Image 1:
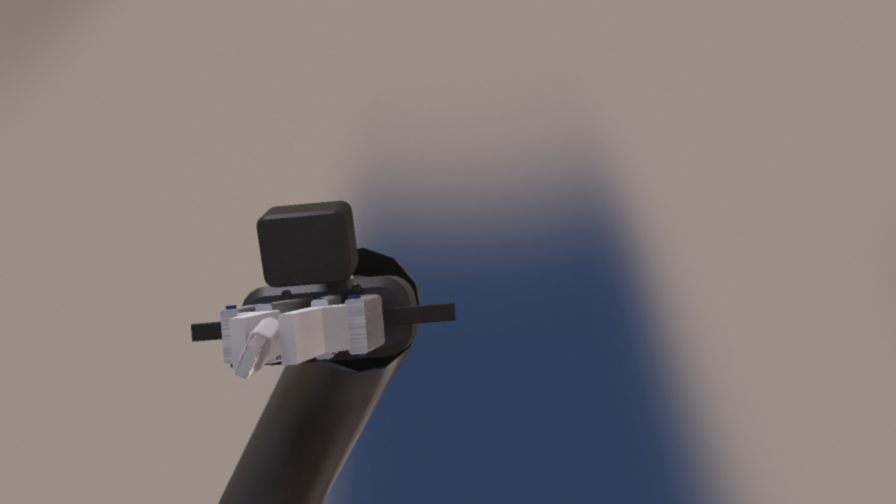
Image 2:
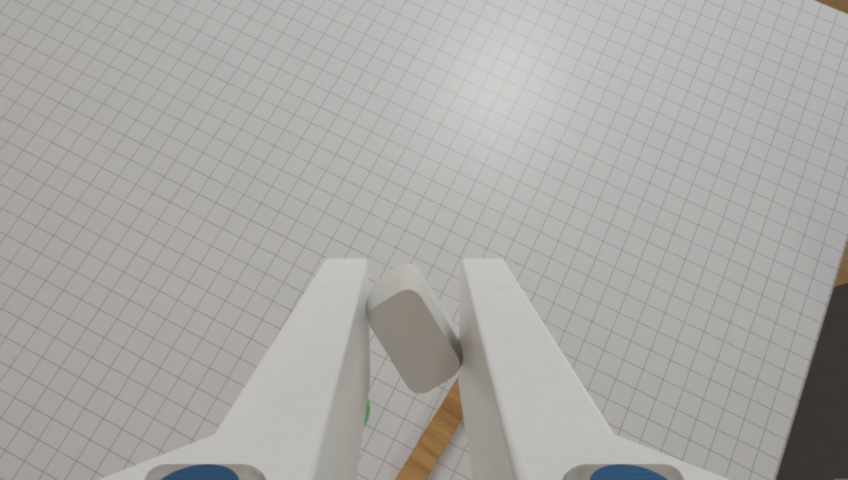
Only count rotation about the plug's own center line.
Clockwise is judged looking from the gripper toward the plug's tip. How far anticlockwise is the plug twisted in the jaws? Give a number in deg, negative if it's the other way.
31

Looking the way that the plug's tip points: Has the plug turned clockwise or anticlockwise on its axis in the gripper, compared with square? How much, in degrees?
31 degrees anticlockwise

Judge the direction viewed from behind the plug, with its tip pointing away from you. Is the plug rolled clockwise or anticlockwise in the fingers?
anticlockwise

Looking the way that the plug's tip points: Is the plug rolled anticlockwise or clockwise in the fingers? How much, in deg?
31 degrees anticlockwise
